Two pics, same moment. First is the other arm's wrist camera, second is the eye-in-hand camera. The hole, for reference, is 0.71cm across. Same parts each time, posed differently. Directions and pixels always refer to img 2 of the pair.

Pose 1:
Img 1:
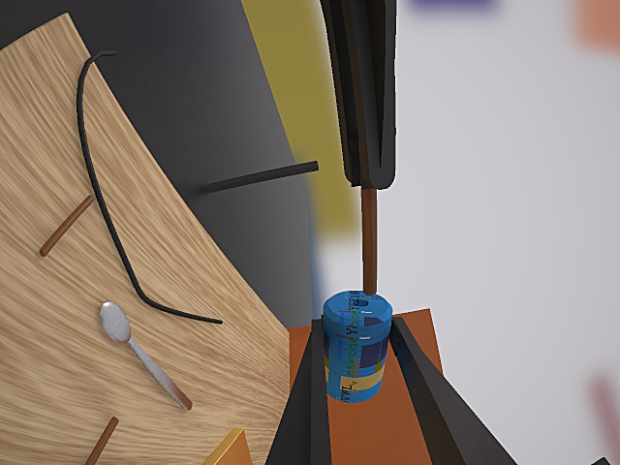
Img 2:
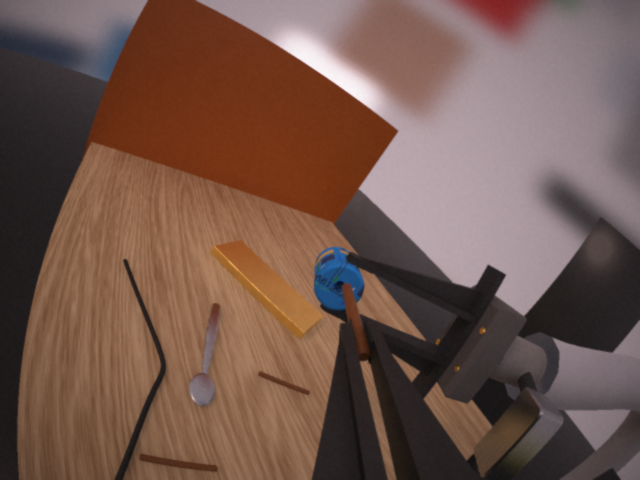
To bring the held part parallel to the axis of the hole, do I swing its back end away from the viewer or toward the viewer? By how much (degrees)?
6° toward

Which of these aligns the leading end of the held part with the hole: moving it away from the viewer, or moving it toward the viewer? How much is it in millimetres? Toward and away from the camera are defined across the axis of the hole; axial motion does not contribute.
1 mm away
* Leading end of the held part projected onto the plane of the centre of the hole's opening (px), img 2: (345, 283)

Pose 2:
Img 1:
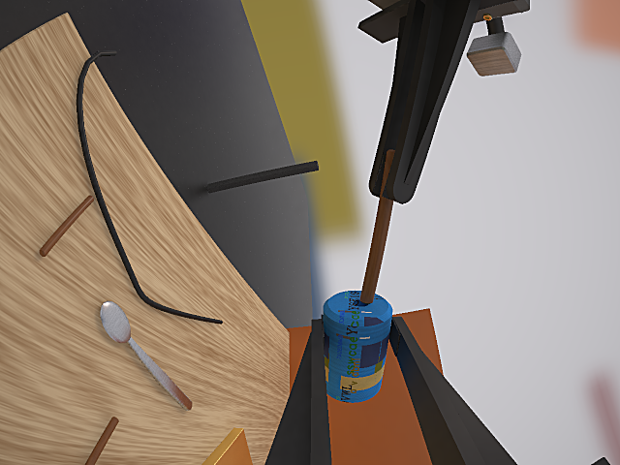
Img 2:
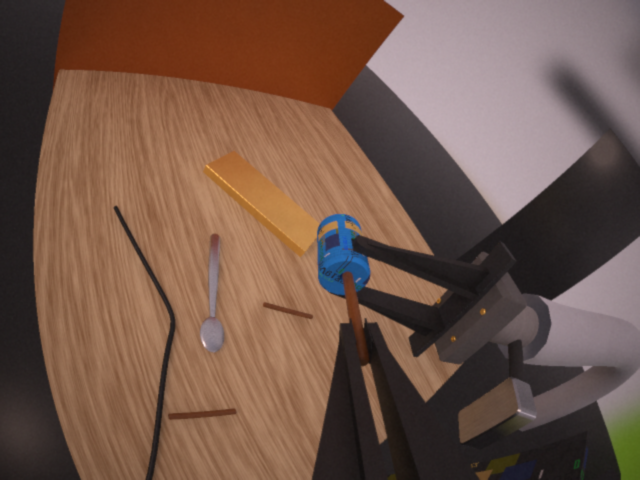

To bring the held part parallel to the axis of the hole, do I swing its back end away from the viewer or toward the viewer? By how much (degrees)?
9° away

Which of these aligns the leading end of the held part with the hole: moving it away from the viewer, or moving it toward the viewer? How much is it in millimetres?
2 mm away
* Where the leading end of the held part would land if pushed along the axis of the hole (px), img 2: (347, 274)
